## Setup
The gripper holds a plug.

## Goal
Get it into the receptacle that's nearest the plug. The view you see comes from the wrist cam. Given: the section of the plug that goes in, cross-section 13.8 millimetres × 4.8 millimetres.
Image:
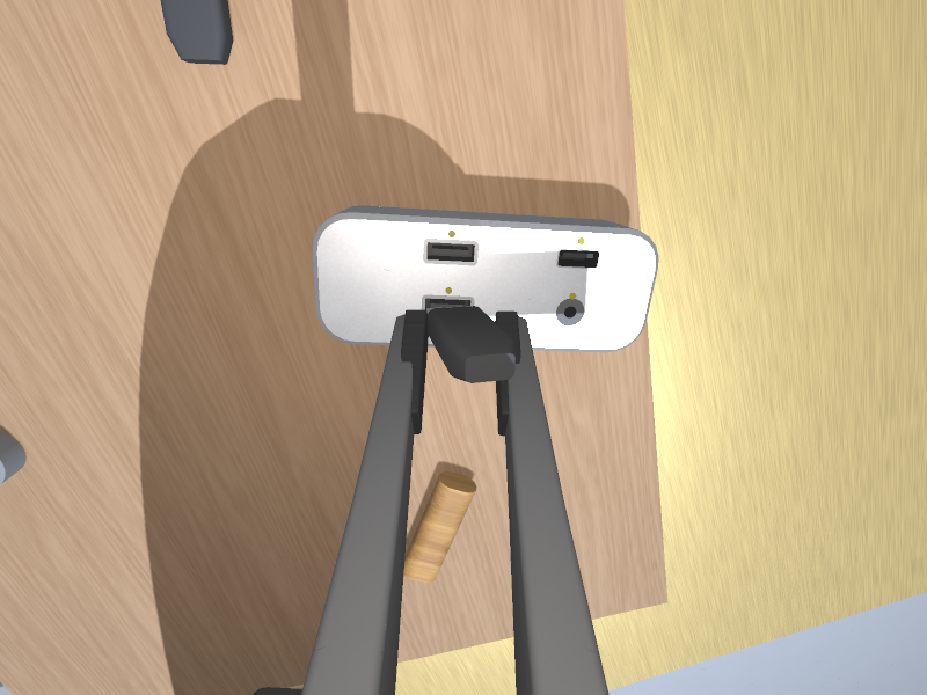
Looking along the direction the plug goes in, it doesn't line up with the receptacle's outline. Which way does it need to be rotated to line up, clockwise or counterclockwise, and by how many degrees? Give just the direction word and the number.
clockwise 3

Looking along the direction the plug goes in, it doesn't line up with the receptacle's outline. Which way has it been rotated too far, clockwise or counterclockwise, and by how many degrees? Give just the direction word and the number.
counterclockwise 3

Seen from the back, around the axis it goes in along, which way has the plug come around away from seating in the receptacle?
Counterclockwise

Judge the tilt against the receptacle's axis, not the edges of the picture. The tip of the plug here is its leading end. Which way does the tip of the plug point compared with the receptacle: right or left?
Left

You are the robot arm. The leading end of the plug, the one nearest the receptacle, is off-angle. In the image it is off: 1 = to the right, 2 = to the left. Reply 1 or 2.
2
